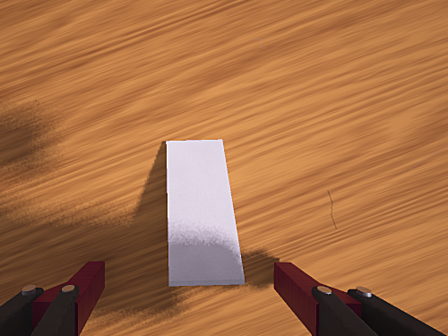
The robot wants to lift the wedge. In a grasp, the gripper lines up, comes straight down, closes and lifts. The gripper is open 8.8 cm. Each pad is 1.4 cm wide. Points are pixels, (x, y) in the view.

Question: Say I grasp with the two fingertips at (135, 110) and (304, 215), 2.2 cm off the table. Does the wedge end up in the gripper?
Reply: No
